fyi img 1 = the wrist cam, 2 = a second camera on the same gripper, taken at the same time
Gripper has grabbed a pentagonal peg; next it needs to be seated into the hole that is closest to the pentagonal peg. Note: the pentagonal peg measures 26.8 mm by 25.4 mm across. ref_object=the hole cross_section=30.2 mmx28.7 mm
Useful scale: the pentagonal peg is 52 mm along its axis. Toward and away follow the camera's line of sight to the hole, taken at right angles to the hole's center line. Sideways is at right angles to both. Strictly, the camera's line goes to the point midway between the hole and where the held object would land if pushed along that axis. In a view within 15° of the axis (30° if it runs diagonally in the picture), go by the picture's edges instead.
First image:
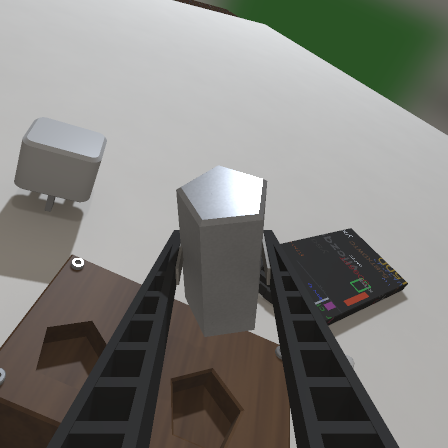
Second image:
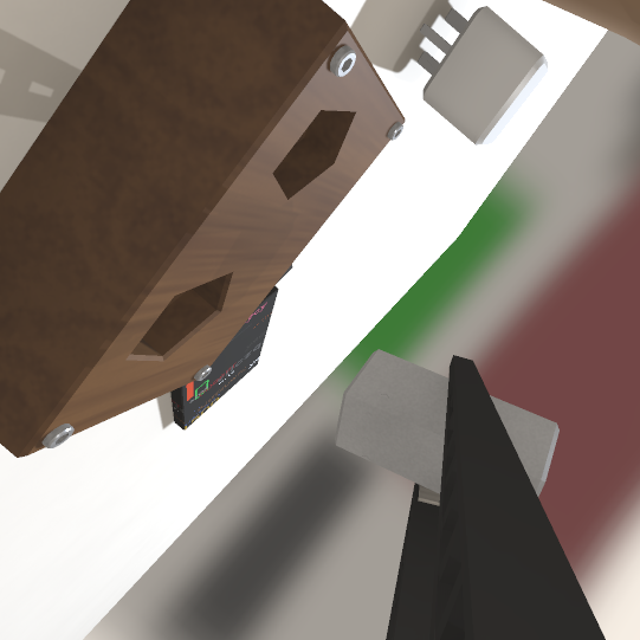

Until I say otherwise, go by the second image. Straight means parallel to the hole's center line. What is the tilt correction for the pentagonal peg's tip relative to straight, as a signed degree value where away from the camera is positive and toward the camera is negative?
-18°
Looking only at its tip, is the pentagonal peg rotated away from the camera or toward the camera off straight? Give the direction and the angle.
Away from the camera, 18°
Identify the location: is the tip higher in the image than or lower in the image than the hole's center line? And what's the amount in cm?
higher, 1.39 cm
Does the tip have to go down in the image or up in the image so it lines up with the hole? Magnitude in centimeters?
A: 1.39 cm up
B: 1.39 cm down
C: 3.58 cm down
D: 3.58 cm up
B
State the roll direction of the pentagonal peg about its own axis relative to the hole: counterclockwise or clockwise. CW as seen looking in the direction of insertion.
counterclockwise
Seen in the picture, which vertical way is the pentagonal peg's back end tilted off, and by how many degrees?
Up, 15°
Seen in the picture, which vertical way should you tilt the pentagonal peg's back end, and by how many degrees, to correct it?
Down, 15°
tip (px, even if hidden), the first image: [224, 305]
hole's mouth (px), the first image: [205, 407]
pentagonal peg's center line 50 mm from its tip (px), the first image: [224, 196]
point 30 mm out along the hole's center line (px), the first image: [235, 362]
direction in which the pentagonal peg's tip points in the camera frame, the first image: [0.00, 0.83, 0.56]
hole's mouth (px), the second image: [186, 319]
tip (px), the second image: [358, 395]
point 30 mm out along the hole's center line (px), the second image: [273, 394]
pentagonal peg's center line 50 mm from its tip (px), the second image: [534, 473]
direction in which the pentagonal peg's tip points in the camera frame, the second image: [-0.92, -0.35, 0.20]
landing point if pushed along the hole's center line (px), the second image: [226, 282]
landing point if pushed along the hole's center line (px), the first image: [179, 380]
